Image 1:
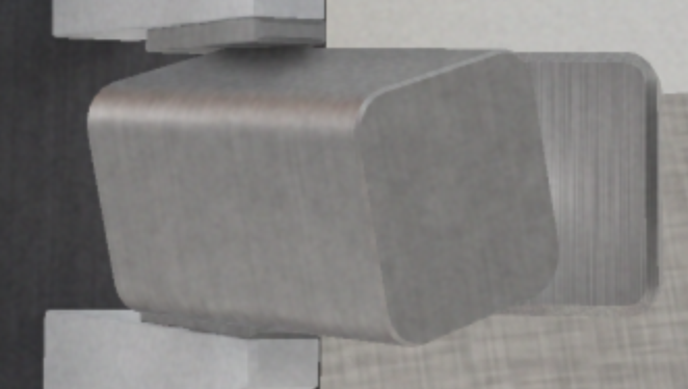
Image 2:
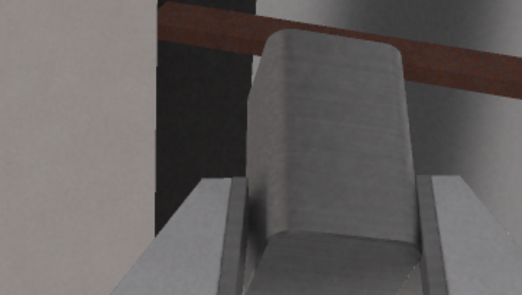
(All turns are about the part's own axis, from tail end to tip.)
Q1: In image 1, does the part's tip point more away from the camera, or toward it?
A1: toward

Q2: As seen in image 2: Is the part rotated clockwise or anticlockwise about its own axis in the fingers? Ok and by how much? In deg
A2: clockwise, 16 deg
